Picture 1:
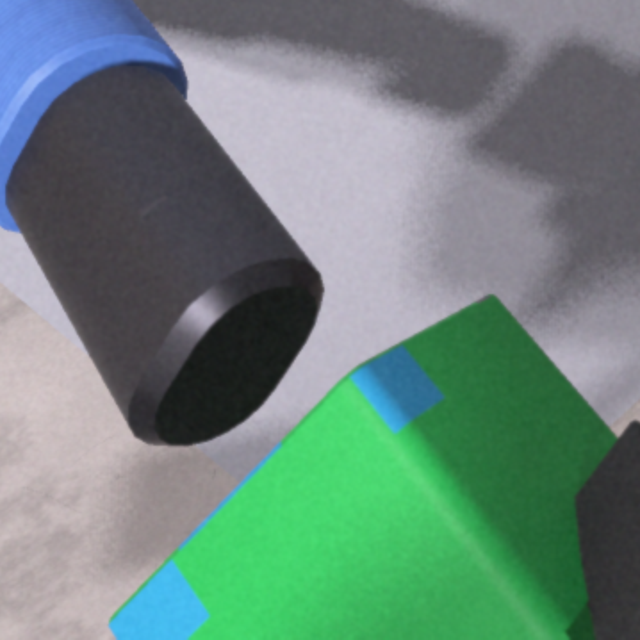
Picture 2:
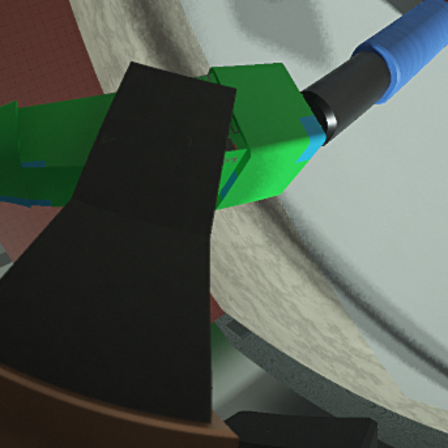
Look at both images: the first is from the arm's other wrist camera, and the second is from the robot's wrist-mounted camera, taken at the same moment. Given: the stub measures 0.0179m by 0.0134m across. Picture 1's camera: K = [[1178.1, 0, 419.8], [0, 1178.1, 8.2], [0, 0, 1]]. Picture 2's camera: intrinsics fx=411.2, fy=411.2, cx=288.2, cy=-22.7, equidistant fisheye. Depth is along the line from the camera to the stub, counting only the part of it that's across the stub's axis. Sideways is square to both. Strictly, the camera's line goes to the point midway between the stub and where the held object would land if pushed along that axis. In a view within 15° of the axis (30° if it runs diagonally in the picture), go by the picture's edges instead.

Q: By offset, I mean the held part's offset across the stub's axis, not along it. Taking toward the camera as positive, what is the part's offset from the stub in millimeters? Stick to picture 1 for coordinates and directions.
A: -2 mm
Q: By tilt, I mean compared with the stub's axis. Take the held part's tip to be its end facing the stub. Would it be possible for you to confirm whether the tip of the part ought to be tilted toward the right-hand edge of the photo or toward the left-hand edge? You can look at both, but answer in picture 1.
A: It ought to be tilted toward the right-hand edge.
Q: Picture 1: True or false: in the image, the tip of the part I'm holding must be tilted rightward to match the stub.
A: True
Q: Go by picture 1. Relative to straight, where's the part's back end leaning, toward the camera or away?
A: It's leaning away from the camera.
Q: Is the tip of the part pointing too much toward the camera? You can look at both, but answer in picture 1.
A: Yes
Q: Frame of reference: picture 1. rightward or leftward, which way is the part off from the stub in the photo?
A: rightward
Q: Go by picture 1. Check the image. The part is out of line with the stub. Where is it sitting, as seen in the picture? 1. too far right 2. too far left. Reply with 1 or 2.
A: 1
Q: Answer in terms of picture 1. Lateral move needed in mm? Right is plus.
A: -1 mm
